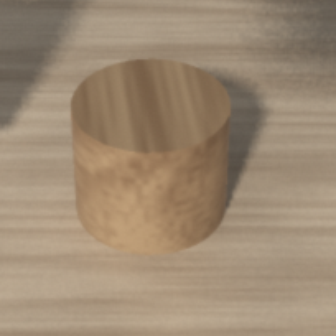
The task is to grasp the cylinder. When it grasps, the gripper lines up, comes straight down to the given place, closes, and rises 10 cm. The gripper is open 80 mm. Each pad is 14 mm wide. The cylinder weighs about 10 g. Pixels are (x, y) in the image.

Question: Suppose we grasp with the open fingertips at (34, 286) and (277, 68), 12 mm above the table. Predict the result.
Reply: It's held firmly, and lifts cleanly.
